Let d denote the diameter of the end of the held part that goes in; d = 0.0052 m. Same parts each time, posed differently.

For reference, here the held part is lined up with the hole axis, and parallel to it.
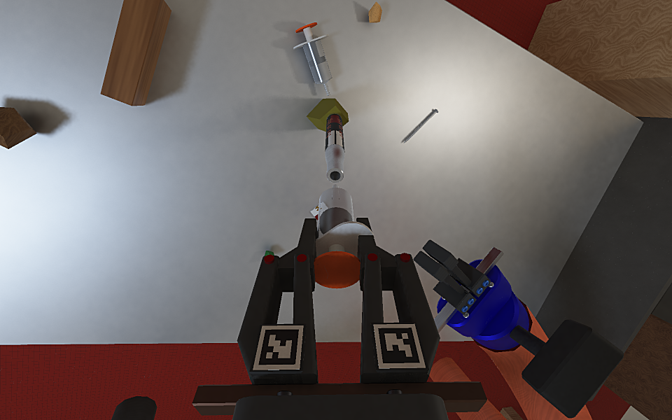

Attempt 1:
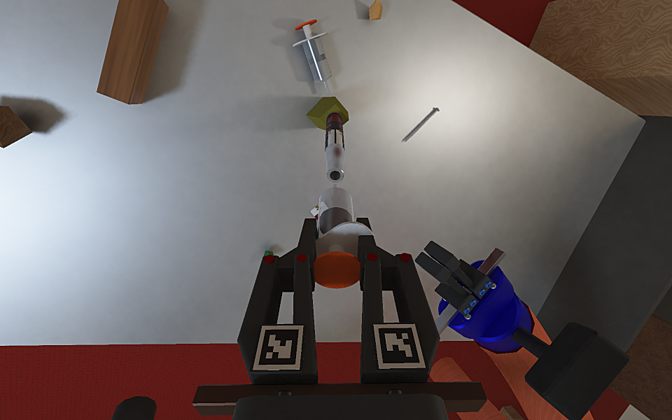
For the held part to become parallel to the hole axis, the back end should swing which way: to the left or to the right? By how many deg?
0 degrees

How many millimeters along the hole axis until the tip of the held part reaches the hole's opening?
12.0 mm

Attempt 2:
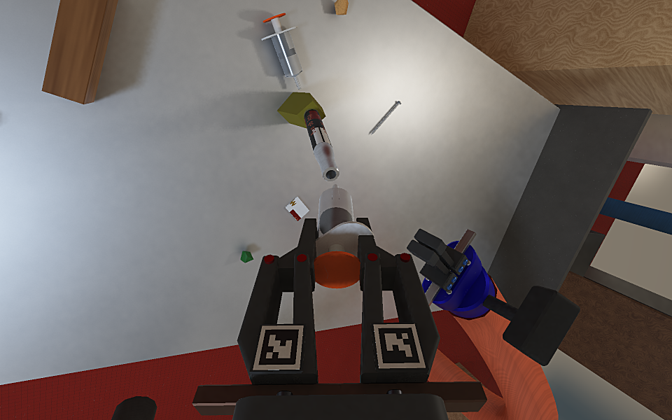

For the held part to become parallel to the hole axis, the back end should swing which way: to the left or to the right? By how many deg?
9 degrees right

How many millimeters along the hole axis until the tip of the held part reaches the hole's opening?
18.8 mm

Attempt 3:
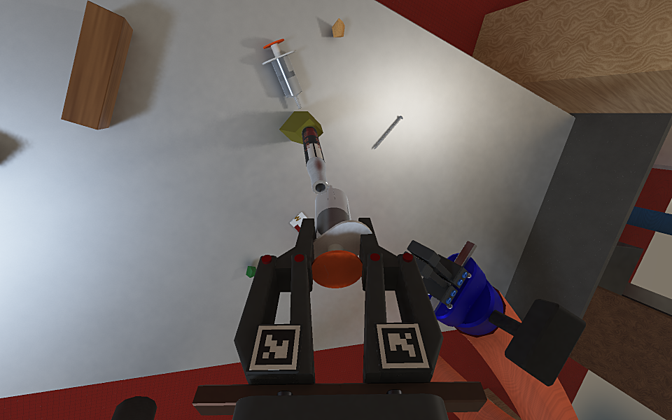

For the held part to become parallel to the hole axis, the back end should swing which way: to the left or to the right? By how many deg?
5 degrees right

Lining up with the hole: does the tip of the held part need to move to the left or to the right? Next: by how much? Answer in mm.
7.4 mm left

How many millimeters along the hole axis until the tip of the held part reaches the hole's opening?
18.3 mm

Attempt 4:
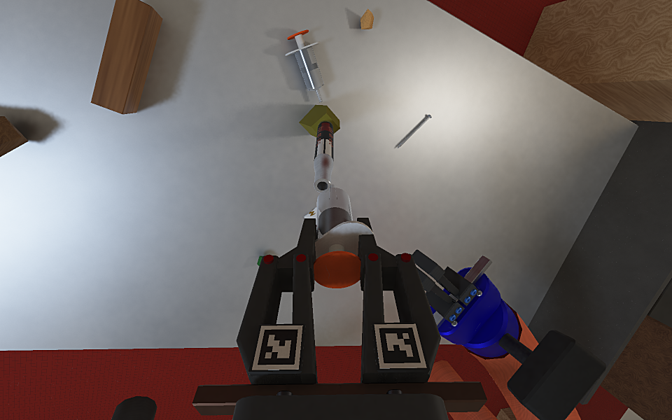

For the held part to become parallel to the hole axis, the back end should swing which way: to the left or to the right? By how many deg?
2 degrees left

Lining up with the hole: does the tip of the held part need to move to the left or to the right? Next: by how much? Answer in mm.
7.3 mm left

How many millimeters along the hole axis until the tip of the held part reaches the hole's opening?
11.4 mm

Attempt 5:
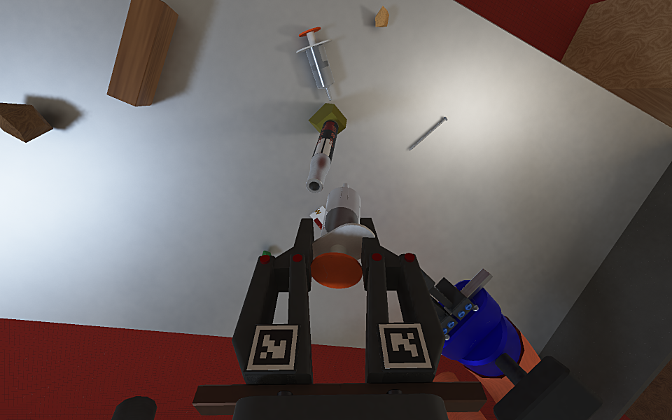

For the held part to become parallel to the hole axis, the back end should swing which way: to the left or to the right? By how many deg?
0 degrees

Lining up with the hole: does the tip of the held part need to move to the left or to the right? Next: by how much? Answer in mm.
22.4 mm left

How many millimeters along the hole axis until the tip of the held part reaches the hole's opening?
6.6 mm

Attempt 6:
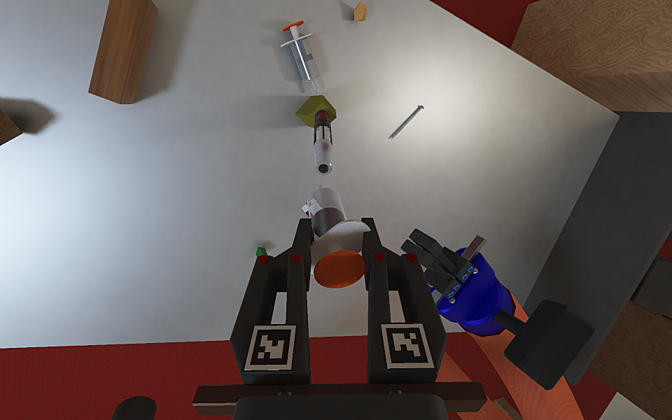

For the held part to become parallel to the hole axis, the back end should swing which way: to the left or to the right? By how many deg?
7 degrees left

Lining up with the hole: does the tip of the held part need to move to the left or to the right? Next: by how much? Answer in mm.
2.7 mm right

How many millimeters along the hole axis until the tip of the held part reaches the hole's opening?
25.4 mm
